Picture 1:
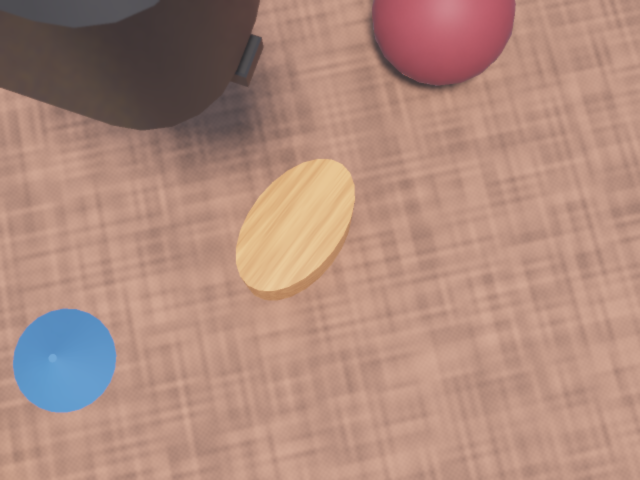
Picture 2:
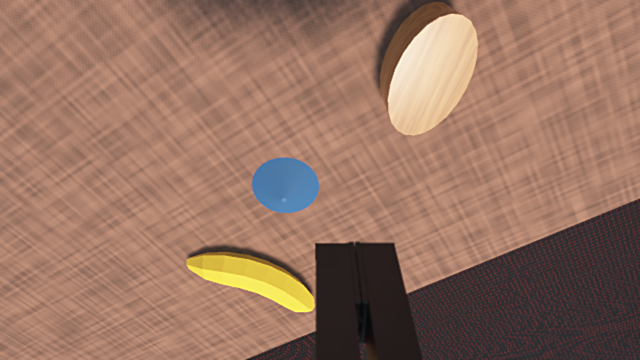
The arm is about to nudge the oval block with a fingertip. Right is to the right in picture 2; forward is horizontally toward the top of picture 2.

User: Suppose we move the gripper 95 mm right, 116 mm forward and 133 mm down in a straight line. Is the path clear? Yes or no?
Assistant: No
